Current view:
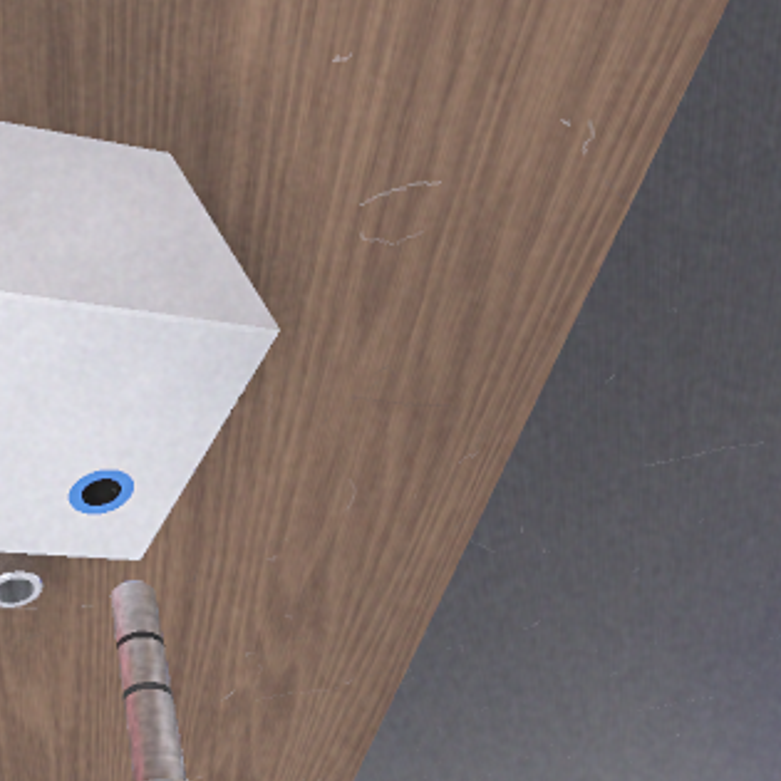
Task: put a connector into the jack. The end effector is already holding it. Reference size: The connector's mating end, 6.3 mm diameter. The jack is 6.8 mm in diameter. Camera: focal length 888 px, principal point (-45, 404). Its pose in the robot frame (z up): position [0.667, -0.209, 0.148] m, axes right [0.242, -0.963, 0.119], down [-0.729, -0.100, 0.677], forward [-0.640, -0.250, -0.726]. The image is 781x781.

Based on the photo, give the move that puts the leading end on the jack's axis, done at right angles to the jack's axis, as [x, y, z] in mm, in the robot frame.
[-3.2, -2.0, 0.0]

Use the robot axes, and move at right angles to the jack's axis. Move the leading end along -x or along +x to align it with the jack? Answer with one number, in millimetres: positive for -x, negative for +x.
3.2

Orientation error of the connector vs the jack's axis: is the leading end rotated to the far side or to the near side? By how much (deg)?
3° to the far side

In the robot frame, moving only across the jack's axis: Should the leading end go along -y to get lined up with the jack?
yes

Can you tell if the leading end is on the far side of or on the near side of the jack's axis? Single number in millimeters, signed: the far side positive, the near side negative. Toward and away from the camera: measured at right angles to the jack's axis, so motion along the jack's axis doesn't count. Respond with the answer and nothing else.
-3.8

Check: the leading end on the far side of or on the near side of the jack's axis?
near side

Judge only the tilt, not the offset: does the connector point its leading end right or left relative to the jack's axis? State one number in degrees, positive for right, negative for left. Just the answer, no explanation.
8

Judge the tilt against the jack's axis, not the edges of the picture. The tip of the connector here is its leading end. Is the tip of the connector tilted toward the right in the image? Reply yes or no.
yes

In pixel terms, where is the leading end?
(132, 589)

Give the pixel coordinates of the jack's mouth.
(101, 492)

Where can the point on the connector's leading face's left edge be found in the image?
(117, 592)

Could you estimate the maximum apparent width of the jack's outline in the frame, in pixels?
41

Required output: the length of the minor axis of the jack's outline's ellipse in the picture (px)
26

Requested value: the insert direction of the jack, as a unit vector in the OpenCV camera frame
[-0.12, -0.68, 0.73]

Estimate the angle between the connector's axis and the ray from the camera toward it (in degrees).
55

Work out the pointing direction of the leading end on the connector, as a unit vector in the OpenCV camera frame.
[0.03, -0.68, 0.73]

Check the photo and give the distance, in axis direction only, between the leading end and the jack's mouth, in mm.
21.8

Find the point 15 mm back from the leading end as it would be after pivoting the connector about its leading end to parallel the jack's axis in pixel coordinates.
(162, 683)

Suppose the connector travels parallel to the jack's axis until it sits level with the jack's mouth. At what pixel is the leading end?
(96, 478)
